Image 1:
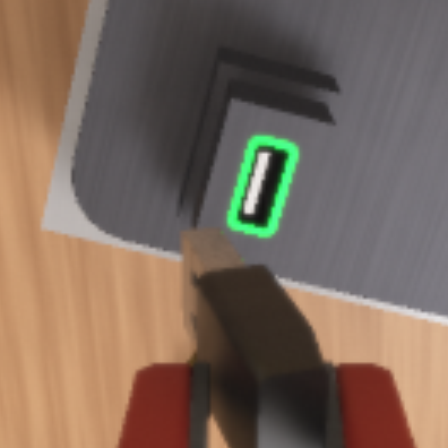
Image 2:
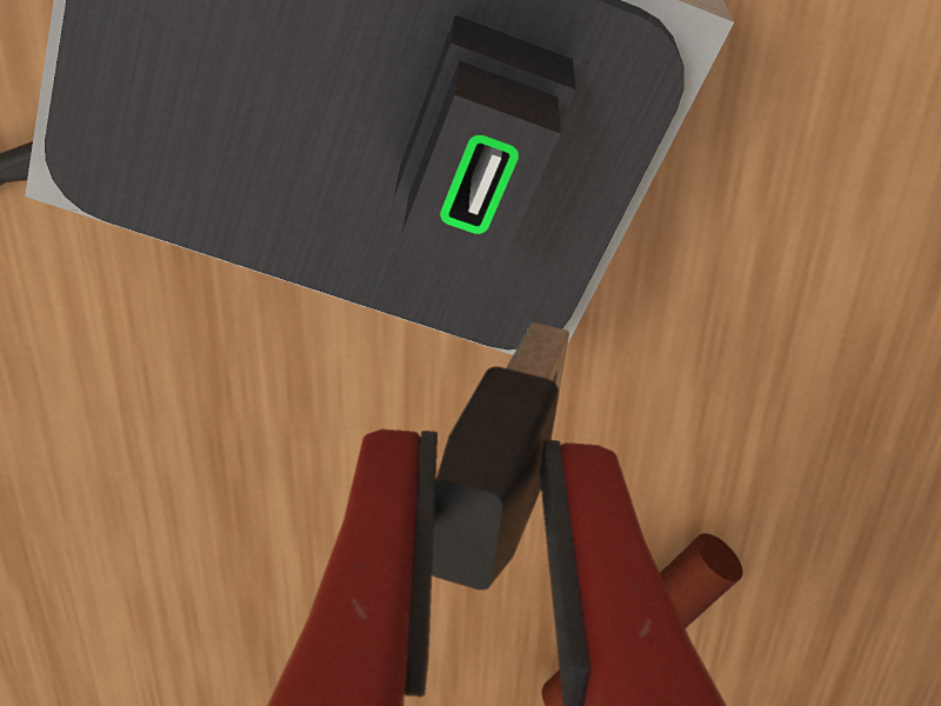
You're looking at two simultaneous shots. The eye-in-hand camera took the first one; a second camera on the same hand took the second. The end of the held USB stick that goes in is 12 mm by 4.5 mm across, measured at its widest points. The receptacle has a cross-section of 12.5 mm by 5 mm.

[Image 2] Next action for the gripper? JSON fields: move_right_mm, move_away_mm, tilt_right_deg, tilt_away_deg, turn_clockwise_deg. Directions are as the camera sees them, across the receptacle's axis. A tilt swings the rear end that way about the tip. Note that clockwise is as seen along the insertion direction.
{"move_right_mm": -8.6, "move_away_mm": -3.4, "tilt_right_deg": 15, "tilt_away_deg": 5, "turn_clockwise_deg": 15}
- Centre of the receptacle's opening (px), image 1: (262, 186)
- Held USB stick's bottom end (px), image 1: (200, 276)
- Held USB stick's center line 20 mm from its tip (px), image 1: (255, 366)
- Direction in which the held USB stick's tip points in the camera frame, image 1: [-0.29, -0.43, 0.85]
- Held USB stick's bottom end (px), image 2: (543, 370)
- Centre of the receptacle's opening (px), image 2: (478, 185)
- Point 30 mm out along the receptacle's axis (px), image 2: (470, 298)
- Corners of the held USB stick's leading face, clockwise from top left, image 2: (531, 320), (570, 330), (555, 418), (518, 409)
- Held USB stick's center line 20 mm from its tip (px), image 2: (495, 469)
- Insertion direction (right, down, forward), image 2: [0.04, -0.57, 0.82]
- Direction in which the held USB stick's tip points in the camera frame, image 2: [0.30, -0.47, 0.83]
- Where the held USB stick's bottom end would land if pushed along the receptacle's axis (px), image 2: (538, 207)
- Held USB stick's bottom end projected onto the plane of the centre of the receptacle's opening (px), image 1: (201, 170)
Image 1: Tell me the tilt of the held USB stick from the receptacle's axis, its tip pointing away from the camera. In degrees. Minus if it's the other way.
-5
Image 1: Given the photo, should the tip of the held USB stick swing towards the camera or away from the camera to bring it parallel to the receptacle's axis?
Away
